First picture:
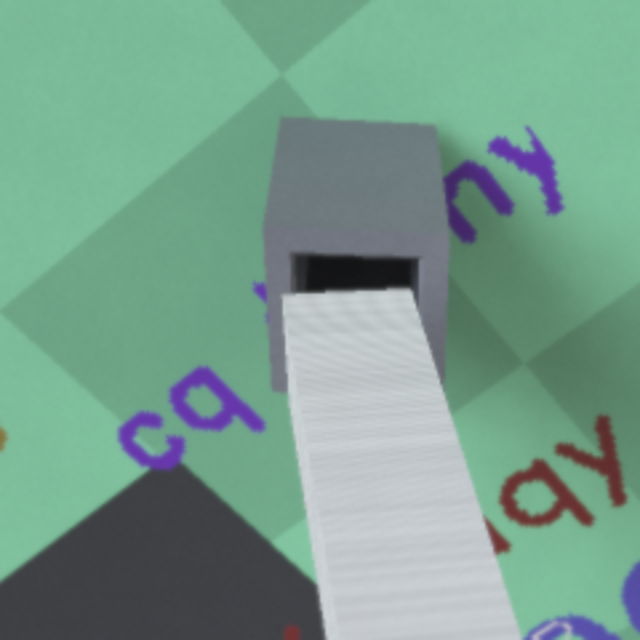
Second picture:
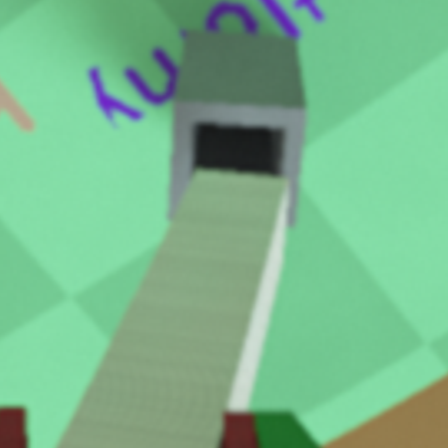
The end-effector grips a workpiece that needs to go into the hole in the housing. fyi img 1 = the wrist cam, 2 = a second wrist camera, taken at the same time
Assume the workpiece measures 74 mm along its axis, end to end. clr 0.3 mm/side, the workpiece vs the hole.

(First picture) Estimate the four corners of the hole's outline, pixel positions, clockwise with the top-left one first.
(294,256), (419,260), (417,370), (298,368)

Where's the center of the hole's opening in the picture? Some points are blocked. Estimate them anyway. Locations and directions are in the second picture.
(235,166)

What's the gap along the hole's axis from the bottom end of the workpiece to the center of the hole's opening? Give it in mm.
10.8 mm

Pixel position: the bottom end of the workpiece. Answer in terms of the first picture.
(348,345)

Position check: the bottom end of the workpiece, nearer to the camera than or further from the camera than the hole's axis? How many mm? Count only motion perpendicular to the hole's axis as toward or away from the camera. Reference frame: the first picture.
nearer, 2.0 mm

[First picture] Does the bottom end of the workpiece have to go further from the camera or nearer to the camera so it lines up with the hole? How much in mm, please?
further, 2.0 mm

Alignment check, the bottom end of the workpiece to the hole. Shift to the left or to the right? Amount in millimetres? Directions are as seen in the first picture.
right, 0.9 mm

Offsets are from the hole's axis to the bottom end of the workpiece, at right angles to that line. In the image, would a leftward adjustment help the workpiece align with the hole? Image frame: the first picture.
No

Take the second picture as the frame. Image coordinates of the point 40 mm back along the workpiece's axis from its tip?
(182,376)

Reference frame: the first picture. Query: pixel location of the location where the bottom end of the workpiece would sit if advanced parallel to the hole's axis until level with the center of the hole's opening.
(349,296)

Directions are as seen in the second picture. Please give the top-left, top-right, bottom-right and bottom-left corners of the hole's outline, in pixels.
(193,122), (284,128), (276,208), (188,203)

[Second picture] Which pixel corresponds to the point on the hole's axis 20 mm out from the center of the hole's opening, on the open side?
(233,234)

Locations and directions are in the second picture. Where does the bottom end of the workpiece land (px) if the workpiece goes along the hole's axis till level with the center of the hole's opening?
(240,180)

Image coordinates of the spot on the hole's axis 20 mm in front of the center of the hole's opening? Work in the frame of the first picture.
(356,413)

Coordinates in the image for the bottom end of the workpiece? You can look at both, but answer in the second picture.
(239,215)

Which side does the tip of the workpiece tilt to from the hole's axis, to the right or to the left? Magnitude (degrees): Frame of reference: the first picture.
left, 7°

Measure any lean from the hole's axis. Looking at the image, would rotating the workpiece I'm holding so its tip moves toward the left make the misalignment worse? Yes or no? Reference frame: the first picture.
Yes

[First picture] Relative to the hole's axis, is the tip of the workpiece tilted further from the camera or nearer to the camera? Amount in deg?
nearer, 3°

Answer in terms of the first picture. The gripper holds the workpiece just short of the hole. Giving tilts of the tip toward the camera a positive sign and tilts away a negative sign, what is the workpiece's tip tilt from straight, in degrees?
+3°

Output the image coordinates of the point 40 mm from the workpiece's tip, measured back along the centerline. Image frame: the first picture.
(413,628)

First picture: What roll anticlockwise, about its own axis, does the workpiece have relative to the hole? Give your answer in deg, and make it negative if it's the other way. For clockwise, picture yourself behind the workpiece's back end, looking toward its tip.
1

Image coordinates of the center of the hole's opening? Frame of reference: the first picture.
(357,315)
